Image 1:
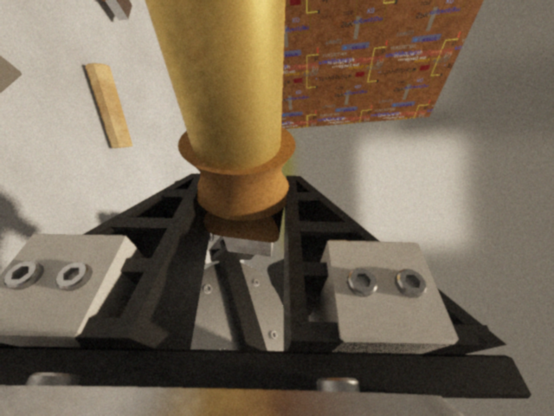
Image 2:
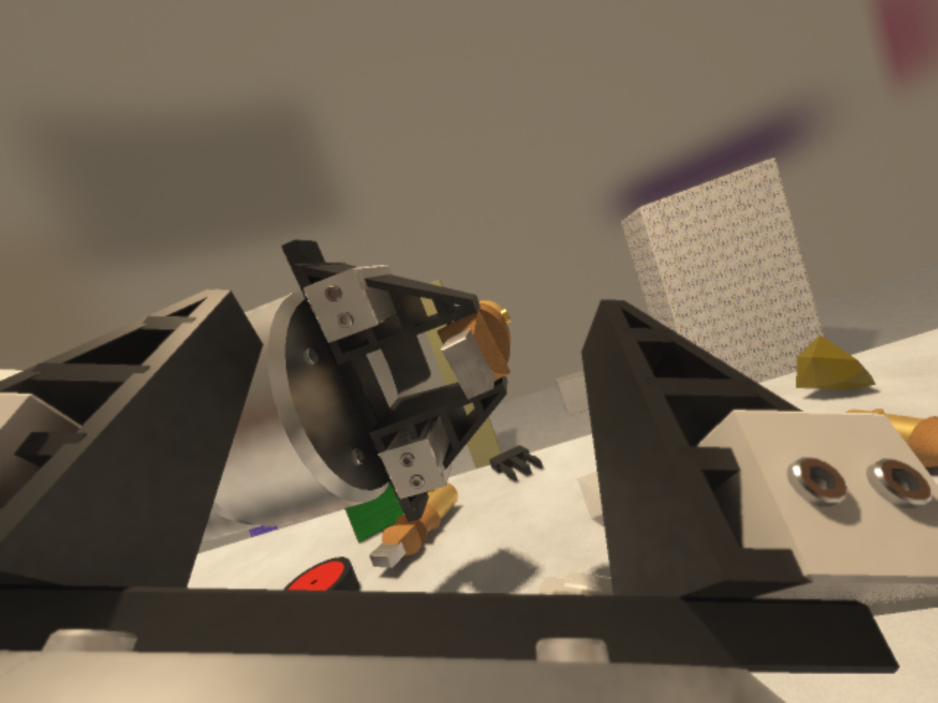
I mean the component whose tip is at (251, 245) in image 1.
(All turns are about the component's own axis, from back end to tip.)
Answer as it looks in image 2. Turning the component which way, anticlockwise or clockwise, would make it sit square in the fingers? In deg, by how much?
7° clockwise

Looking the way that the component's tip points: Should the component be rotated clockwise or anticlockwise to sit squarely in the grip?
anticlockwise
